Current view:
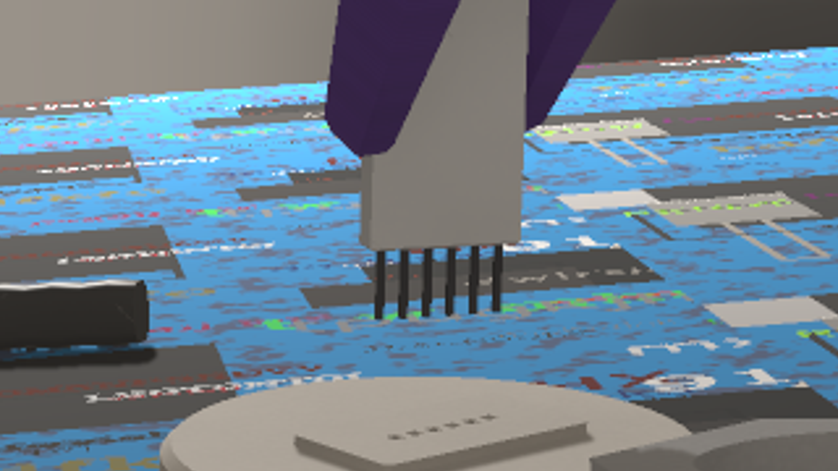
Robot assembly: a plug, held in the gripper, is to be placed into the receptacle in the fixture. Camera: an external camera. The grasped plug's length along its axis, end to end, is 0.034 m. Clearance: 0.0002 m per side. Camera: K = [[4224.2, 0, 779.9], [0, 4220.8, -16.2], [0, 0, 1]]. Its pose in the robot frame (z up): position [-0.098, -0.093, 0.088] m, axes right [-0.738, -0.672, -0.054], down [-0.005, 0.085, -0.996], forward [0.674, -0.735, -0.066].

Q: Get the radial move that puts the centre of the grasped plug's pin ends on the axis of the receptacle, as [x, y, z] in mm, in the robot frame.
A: [-2.9, 1.7, -0.4]
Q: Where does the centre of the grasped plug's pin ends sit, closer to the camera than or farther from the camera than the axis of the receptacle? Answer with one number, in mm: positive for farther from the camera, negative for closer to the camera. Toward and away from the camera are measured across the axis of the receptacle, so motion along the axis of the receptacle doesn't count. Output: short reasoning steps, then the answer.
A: Leading end at (437, 315), receptacle at (442, 427)
Gap along the axis ≈ 10.9 mm
Pushed straight in, it lands at (434, 418)
Its miss has a component of 8.5 px farther from the camera
Scale that way ≈ 2.56 px/mm
Offset = 8.5 / 2.56 = 3.3 mm
Answer: 3.3
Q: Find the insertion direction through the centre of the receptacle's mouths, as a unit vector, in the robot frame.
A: [0.13, 0.00, -0.99]
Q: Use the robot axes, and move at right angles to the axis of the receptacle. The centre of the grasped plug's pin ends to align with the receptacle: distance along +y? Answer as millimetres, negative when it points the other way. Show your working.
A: Move right ≈ 0.8 mm, along [-0.68, -0.72, -0.09]
Move farther from the camera ≈ -3.3 mm, along [0.72, -0.69, 0.10]
y: 0.8 × -0.72 + -3.3 × -0.69 = 1.7 mm
Answer: 1.7
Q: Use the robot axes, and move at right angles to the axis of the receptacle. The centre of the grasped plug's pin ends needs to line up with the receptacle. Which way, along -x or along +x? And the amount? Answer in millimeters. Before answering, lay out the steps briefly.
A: Move right ≈ 0.8 mm, along [-0.68, -0.72, -0.09]
Move farther from the camera ≈ -3.3 mm, along [0.72, -0.69, 0.10]
x: 0.8 × -0.68 + -3.3 × 0.72 = -2.9 mm
Answer: 2.9 mm -x
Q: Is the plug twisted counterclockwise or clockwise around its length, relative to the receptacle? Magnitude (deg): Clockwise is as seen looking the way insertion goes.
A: 22 degrees clockwise
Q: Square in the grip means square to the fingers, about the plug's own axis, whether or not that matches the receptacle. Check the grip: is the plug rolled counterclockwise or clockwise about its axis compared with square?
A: clockwise
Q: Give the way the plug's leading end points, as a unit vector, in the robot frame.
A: [0.13, 0.00, -0.99]
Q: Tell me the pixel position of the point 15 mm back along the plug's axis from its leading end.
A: (442, 172)
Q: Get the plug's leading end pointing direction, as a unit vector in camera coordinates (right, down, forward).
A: [-0.04, 0.99, 0.16]
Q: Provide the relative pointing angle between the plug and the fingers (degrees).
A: 24
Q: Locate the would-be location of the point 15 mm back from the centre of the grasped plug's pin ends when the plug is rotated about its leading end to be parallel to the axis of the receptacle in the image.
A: (442, 172)
